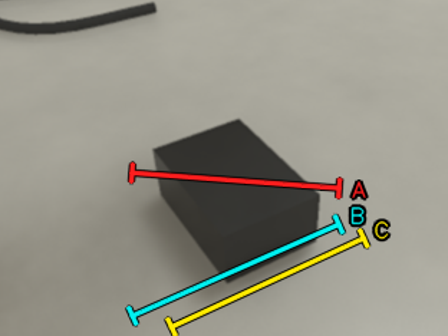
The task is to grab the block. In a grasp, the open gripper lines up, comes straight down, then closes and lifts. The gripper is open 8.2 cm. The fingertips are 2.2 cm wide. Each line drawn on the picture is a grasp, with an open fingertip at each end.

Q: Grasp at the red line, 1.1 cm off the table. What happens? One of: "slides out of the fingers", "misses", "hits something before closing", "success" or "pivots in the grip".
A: success
